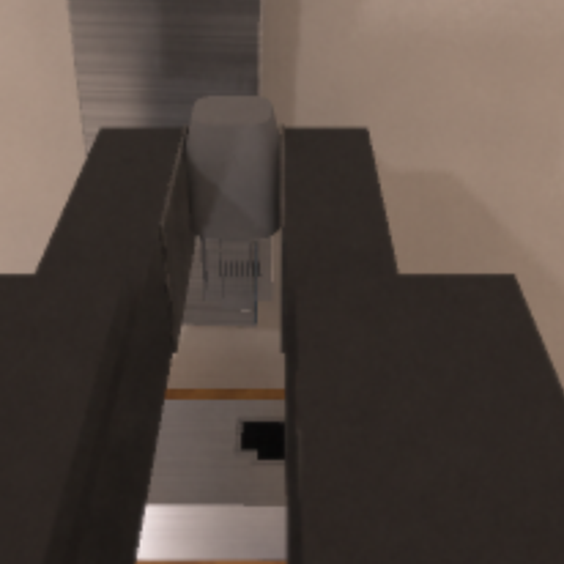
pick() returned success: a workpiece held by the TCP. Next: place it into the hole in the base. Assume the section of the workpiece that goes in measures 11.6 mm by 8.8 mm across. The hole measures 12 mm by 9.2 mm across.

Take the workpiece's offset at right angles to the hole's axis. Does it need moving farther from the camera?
No.
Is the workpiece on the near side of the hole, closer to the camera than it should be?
No
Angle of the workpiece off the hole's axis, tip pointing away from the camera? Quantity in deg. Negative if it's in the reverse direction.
0
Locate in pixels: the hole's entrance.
(271, 436)
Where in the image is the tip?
(239, 290)
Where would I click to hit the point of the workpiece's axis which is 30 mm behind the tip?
(233, 139)
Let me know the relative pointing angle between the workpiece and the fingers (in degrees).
90 degrees
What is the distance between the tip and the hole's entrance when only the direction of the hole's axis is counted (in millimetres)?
34 mm
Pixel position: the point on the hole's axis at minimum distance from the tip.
(270, 303)
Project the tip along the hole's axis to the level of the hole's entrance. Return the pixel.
(244, 422)
